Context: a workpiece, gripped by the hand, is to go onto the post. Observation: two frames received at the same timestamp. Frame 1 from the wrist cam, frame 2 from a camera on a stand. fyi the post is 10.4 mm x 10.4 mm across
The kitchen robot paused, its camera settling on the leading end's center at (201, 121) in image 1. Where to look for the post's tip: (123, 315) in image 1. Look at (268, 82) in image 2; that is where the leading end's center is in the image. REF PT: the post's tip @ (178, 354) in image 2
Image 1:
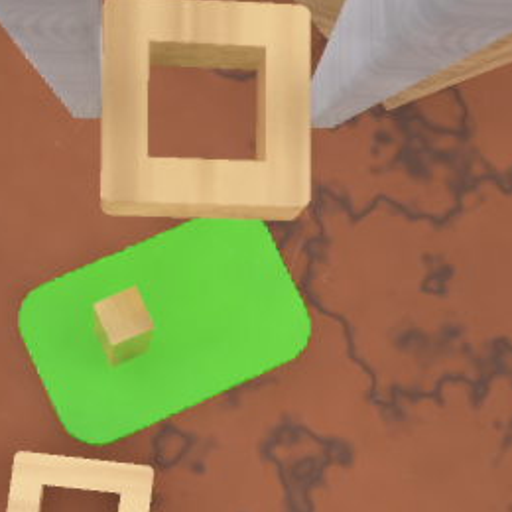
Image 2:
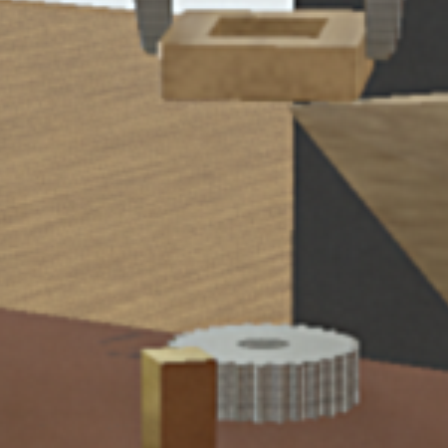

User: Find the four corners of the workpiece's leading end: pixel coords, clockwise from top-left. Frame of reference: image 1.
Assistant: (104, 21), (298, 31), (298, 221), (101, 215)
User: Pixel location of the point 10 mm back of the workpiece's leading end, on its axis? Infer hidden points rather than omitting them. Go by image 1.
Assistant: (207, 101)
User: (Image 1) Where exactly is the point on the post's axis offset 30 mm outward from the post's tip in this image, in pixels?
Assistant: (127, 287)
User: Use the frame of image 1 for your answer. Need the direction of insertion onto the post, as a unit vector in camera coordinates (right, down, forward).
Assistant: [-0.10, 0.12, 0.99]
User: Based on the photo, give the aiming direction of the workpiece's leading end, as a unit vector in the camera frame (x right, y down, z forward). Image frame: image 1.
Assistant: [-0.09, 0.07, 0.99]
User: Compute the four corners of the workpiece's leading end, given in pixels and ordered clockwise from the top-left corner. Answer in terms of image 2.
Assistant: (184, 62), (374, 65), (357, 103), (158, 99)
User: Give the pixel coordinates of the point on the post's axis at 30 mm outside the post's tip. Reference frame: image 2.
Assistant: (178, 187)
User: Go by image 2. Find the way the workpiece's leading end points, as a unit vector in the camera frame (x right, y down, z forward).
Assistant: [0.00, 0.97, 0.23]
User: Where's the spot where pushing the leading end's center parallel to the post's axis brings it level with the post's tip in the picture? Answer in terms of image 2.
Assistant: (267, 323)
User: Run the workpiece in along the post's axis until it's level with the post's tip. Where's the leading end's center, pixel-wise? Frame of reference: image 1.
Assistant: (180, 197)
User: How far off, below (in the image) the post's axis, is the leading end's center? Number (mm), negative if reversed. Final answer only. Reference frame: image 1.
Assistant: -27.7
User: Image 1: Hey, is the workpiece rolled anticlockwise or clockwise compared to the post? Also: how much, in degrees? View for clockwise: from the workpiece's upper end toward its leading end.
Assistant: 25 degrees clockwise
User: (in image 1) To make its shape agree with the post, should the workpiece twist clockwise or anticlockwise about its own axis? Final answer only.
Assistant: anticlockwise
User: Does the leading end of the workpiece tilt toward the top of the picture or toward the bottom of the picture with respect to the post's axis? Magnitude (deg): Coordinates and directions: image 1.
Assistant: 2 degrees up
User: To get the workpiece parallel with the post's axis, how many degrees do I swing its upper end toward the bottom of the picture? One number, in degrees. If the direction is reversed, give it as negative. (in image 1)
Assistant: -2
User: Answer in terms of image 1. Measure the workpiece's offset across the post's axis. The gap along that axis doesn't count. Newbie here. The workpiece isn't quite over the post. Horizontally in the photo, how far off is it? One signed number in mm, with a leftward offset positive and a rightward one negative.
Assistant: -12.8 mm
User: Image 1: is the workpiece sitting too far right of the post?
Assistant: yes
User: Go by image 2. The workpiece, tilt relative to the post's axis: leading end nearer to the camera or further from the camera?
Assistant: further
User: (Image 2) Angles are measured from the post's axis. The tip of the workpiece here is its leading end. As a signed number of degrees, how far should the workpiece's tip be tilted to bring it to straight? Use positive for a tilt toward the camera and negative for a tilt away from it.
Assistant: +2°
